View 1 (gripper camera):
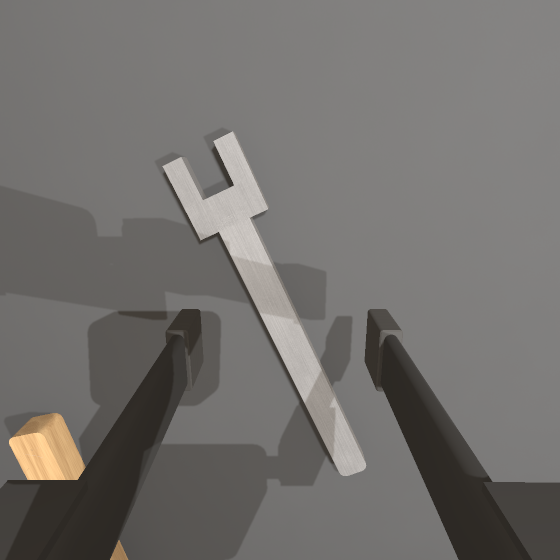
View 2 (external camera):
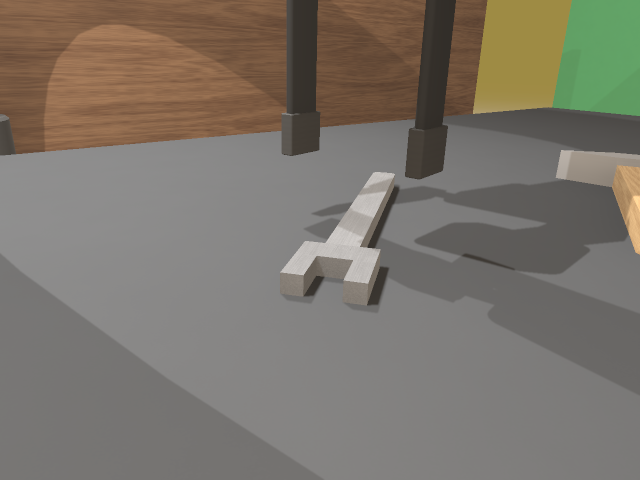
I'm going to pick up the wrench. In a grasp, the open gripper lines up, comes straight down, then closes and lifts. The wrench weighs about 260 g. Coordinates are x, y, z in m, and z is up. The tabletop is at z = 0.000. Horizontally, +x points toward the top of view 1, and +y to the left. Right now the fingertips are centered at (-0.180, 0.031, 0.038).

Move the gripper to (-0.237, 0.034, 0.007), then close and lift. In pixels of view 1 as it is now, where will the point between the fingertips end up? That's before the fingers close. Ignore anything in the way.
(277, 407)

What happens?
A finger hits the wrench on the way in.
